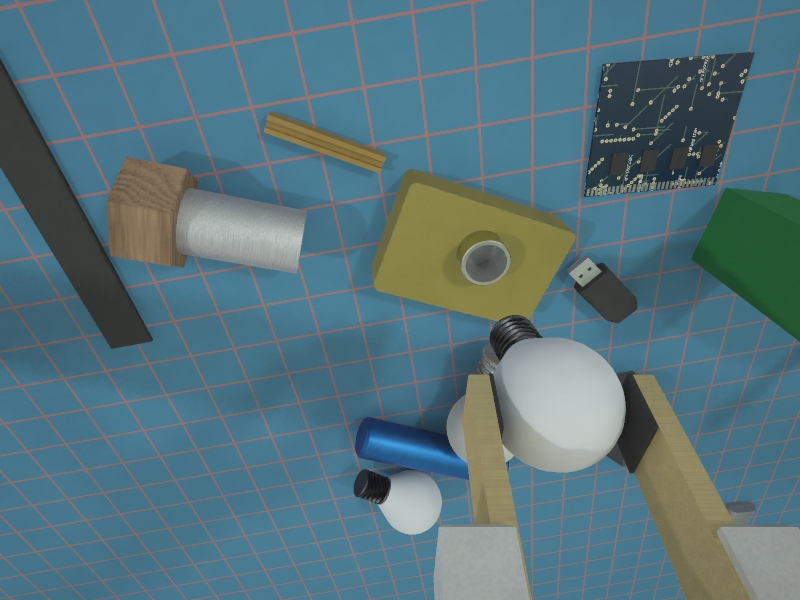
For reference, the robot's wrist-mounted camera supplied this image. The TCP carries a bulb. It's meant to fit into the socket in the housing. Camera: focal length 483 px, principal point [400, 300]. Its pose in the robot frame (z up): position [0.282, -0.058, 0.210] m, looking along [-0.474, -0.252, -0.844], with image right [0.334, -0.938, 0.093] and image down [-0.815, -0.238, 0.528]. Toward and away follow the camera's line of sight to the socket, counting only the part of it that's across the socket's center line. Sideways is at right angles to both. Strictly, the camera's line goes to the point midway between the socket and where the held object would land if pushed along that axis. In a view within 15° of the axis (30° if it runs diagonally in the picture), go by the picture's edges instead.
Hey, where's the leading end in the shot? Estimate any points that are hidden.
[511, 334]

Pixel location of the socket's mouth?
[486, 264]

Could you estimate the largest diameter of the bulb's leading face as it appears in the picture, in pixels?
43

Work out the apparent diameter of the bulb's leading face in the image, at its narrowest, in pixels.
35

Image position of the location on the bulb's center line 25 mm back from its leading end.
[536, 374]

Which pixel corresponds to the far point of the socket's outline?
[494, 279]

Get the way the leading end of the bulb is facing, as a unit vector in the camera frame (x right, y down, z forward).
[-0.11, -0.45, 0.89]

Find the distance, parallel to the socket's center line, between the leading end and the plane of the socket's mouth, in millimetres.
43 mm

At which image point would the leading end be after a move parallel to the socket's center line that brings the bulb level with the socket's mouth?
[483, 276]

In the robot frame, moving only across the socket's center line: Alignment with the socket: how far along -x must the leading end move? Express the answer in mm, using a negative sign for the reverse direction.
-6

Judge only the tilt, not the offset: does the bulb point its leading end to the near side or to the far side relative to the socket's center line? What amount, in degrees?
4° to the far side

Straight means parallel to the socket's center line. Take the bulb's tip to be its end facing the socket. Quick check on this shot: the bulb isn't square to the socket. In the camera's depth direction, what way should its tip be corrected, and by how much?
Toward the camera, 4°

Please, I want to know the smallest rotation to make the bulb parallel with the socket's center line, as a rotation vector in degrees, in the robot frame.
[1, -5, 0]

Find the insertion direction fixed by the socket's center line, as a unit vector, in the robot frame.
[0.00, 0.00, -1.00]

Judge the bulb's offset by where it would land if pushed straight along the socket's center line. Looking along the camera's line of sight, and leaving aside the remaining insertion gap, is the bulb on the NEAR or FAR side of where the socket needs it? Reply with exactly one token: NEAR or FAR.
FAR
